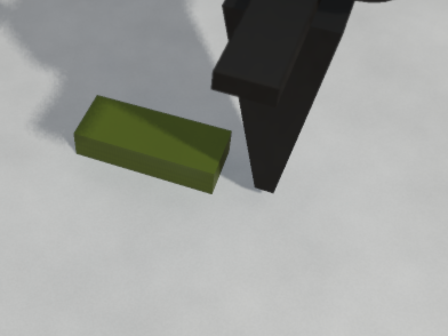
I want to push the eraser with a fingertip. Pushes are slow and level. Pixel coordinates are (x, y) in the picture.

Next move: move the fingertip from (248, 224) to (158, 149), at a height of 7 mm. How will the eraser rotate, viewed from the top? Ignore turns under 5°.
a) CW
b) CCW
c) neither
b
